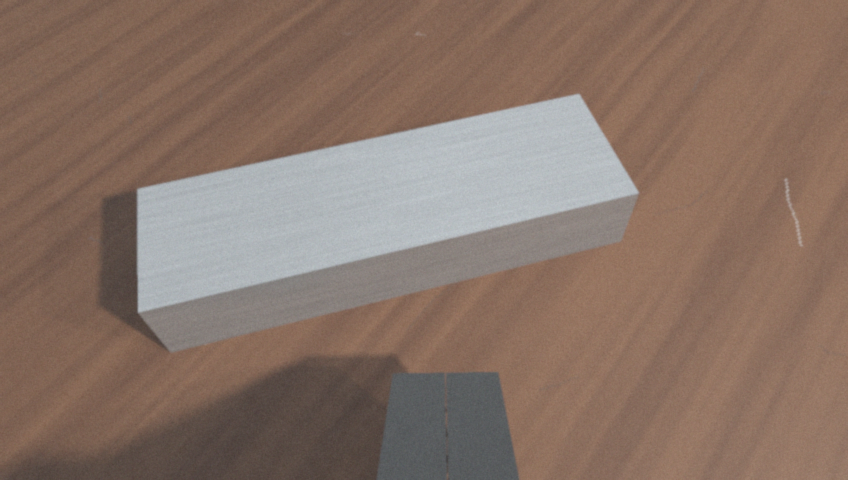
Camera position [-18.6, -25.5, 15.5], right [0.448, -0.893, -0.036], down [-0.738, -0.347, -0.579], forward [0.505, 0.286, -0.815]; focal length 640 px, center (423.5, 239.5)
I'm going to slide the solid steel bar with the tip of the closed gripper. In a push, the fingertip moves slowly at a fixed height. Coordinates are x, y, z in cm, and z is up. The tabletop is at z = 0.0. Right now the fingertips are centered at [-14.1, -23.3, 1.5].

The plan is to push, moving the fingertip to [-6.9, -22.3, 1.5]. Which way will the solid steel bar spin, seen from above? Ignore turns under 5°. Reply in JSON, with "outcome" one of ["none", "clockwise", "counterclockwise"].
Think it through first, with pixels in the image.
The push goes from [446, 420] to [526, 182].
In the image, it goes mostly up.
The center of mass is at [386, 216]. Projected to the push's height, it's at [385, 207].
The push's line passes right of the center of mass.
Pushing up, right of the center of mass, turns it counterclockwise.
Answer: {"outcome": "counterclockwise"}

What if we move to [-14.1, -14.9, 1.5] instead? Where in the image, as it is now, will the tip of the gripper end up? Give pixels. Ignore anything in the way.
[156, 283]

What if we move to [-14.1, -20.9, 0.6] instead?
[358, 391]

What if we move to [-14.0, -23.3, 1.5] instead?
[447, 417]
